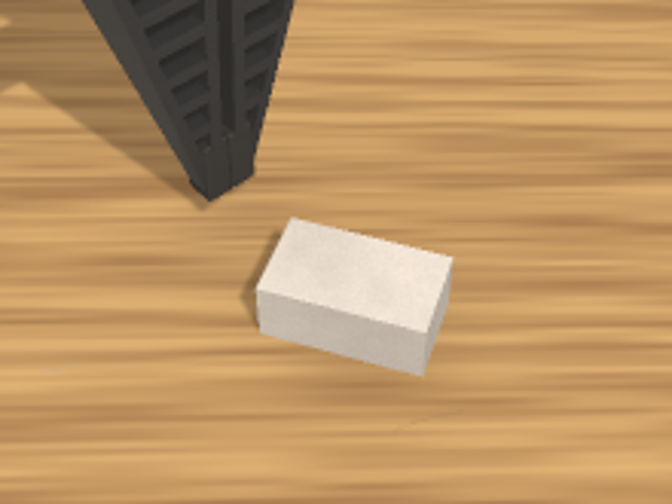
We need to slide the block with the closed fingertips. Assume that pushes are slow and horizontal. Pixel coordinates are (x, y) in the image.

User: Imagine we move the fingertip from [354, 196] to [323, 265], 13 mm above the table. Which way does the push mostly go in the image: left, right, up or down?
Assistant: down

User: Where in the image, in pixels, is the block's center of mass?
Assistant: [355, 295]

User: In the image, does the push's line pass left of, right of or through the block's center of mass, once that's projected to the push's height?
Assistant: Left of it

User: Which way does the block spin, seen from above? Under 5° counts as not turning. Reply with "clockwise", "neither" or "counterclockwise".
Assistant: counterclockwise
